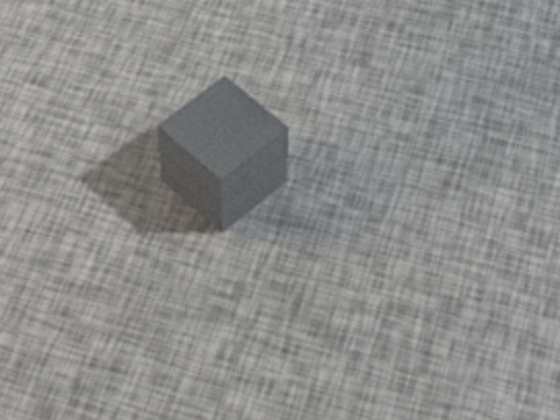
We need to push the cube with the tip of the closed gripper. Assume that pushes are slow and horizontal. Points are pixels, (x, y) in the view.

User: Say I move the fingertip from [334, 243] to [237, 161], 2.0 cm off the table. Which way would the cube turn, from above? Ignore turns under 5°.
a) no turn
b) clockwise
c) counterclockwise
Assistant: a
